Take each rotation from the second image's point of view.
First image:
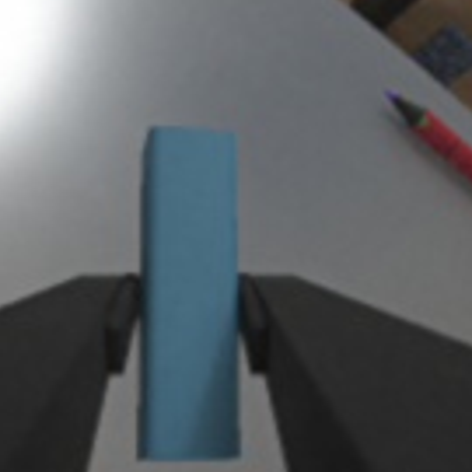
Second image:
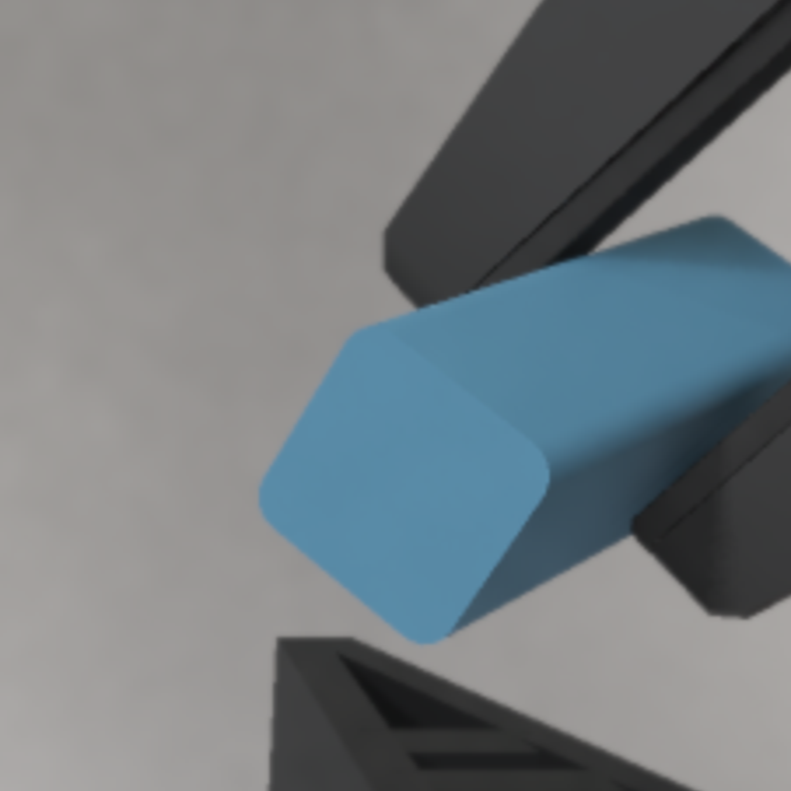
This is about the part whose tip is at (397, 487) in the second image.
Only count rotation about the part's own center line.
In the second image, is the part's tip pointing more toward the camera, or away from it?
toward

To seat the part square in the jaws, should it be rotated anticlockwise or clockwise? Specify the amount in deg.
9° clockwise

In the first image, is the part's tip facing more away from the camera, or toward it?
away
